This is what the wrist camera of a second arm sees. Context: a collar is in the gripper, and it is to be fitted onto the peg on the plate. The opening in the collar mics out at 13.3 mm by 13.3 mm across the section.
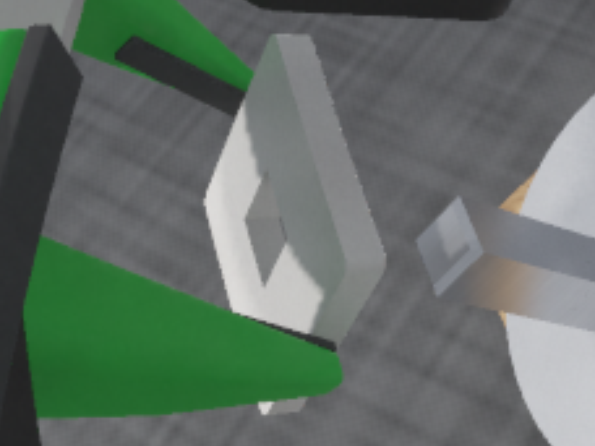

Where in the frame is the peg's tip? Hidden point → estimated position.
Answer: (442, 244)
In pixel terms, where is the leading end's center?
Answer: (300, 227)
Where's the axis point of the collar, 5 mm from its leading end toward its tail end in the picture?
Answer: (271, 228)
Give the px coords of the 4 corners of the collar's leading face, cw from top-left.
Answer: (310, 29), (389, 265), (298, 416), (235, 199)
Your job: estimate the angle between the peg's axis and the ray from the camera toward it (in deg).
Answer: 48°
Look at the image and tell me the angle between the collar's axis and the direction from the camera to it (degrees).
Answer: 67°
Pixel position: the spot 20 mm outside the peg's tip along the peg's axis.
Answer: (351, 219)
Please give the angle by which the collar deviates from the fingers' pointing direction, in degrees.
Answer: 28°
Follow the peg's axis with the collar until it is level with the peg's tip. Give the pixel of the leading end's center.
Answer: (430, 261)
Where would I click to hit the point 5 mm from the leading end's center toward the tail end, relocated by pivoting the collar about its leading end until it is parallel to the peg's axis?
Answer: (275, 221)
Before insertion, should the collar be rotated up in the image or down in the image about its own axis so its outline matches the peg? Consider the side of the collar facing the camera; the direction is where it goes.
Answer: up
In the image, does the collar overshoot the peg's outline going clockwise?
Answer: Yes.
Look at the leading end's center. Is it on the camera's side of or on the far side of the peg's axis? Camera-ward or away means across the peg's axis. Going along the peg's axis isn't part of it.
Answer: far side
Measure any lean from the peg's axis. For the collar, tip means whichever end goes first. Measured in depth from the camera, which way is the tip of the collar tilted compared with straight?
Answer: Toward the camera
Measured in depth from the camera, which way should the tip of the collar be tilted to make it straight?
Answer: Away from the camera
